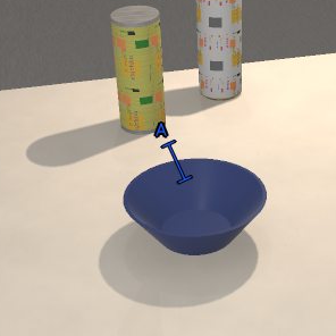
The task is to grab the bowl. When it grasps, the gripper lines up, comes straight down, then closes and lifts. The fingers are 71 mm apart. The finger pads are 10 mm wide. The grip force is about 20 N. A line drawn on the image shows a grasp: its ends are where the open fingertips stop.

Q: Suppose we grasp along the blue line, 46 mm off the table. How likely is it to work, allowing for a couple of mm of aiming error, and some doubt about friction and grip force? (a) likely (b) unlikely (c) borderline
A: b
